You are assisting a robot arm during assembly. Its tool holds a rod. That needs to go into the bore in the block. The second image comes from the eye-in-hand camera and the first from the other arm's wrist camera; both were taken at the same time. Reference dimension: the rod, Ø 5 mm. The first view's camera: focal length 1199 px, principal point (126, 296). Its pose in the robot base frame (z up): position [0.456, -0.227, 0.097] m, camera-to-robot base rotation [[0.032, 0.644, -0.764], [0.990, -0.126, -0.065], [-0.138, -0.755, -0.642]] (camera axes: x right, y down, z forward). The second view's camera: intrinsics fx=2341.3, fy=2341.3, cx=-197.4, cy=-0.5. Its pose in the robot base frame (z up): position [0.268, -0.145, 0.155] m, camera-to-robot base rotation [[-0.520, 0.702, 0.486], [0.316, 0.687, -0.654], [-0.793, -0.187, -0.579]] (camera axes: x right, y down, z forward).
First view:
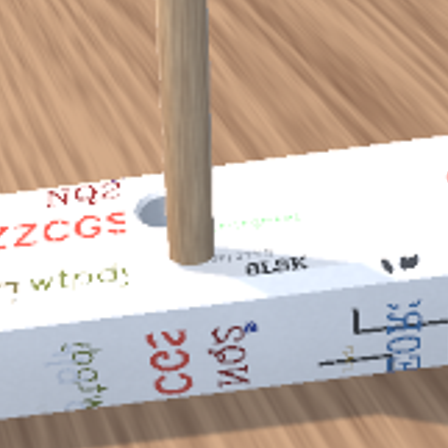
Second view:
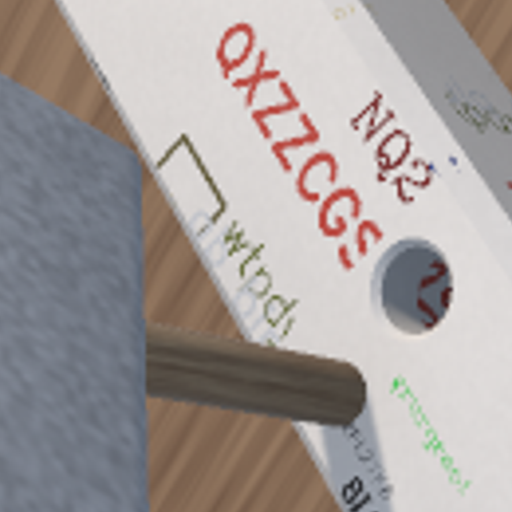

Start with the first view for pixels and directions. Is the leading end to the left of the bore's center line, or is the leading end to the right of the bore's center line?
Right

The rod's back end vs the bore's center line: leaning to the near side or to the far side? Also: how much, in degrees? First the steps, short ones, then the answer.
If it were straight, the rod would be seen about 52° from end-on
It's seen about 59° from end-on
Its back end leans 59 - 52 = 7° to the far side, so its leading end points to the near side
So: 7° to the far side

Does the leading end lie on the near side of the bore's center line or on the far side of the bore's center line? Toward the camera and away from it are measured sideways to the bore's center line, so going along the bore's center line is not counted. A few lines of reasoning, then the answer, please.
The first view: leading end at (191, 253), bore at (166, 207)
The second view: leading end at (337, 393), bore at (410, 289)
Let g be the gap along the axis, d the offset away from the first view's camera, and s the offset to the right in the first view
s ≈ 2.0 mm
In the first view it looks -5.3 mm out along the axis: 0.81 g + 0.59 d - 0.01 s = -5.3
In the second view it looks 4.1 mm out along the axis: 0.63 g - 0.51 d - 0.59 s = 4.1
Solving: g = 0.5 mm, d = -9.7 mm
So: Near side

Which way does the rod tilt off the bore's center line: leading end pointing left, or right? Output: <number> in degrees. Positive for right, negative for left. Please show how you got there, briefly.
Leading end at (191, 253)
20 mm back along its center line: (184, 83)
If it were straight, that would be at (170, 96)
The difference has a component of 16.3 px right
At about 10.11 px/mm, that's 16.3 / 10.11 = 1.6 mm
Its back end leans asin(1.6 / 20) = 5° that way, so its leading end points left
So: -5
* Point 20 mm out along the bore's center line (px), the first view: (144, 55)
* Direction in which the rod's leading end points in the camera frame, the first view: [0.06, 0.83, 0.55]
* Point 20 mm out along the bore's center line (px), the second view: (224, 256)
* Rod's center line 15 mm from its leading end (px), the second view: (222, 372)
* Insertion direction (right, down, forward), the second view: [0.79, 0.19, 0.58]
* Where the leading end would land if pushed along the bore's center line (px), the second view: (341, 394)
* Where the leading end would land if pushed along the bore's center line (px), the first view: (191, 257)

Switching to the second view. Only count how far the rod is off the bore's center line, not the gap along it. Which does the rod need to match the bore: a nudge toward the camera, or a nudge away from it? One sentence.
It needs a nudge toward the camera.

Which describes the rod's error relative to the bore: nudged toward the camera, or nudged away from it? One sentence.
It's nudged away from the camera.
